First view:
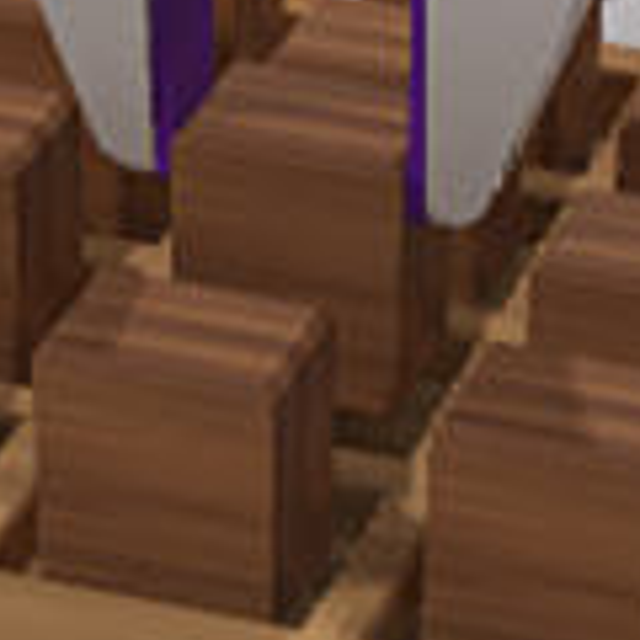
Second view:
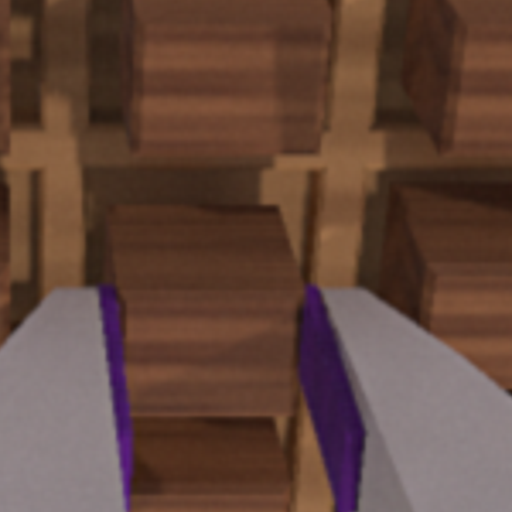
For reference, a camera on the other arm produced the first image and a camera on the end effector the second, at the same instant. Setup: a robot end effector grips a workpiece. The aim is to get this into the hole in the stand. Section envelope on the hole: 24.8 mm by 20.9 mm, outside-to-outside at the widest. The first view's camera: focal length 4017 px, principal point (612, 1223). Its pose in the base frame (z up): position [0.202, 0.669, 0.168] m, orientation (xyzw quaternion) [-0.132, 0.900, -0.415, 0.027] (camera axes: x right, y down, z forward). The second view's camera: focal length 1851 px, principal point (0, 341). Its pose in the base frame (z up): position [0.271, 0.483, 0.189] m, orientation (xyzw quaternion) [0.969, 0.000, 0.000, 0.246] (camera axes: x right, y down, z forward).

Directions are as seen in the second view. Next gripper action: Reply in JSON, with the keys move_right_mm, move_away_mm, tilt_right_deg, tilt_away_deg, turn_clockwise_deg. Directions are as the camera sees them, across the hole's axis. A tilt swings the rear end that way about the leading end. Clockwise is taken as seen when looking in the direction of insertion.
{"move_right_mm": 1.3, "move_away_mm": 0.1, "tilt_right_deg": 0, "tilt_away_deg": 0, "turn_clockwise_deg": 0}
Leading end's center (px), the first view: (311, 365)
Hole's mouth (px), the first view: (296, 366)
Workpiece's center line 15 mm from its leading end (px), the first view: (313, 193)
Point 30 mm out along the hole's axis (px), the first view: (299, 10)
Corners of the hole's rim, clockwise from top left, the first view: (193, 280), (481, 334), (405, 457), (104, 399)
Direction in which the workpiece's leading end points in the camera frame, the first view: [-0.06, 0.75, 0.65]
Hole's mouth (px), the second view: (199, 258)
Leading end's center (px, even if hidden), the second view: (188, 261)
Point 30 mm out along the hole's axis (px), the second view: (229, 397)
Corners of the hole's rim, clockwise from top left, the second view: (87, 170), (321, 170), (306, 343), (83, 343)
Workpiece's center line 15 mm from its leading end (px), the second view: (201, 326)
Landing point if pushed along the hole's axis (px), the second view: (188, 260)
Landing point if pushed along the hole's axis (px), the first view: (311, 367)
